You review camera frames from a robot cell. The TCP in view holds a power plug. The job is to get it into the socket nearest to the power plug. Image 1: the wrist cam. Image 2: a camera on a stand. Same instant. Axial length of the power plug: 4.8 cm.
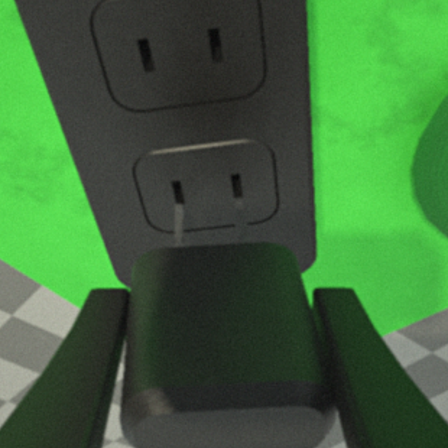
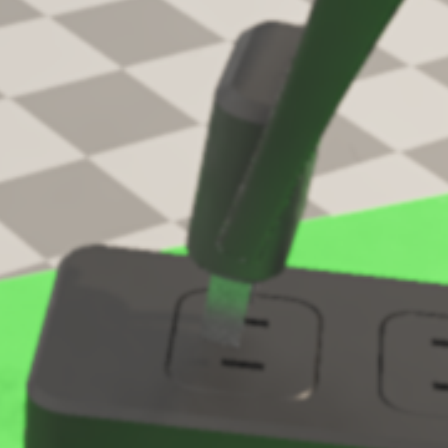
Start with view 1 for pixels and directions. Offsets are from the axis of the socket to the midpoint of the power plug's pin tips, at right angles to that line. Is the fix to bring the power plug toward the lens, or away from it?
Toward the lens, 3.4 mm.
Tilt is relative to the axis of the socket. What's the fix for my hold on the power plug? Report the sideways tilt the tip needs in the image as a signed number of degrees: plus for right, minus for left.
2°
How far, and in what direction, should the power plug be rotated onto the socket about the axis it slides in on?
7 degrees counterclockwise
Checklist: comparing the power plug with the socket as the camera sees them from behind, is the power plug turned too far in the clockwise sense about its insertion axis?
Yes
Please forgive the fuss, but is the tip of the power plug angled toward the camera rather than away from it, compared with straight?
No
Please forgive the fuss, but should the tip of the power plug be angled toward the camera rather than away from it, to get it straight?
Yes
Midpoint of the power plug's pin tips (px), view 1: (209, 213)
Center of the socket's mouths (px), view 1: (207, 189)
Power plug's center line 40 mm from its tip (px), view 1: (225, 383)
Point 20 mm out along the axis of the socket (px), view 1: (209, 261)
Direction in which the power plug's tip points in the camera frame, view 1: [-0.03, -0.50, 0.87]
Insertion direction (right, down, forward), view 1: [0.01, -0.58, 0.82]
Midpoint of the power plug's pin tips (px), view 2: (226, 319)
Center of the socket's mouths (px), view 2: (245, 342)
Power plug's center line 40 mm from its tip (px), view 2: (271, 106)
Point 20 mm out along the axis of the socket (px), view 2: (256, 236)
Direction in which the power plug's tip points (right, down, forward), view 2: [-0.18, 0.82, 0.55]
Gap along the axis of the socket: 3.9 mm
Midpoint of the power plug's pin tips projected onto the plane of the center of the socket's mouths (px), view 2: (224, 339)
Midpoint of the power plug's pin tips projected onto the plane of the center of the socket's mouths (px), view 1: (208, 200)
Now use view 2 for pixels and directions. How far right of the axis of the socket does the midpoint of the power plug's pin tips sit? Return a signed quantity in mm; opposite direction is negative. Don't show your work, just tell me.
-3.3
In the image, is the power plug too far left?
Yes
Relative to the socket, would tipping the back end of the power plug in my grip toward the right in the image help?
No
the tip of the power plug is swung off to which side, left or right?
left
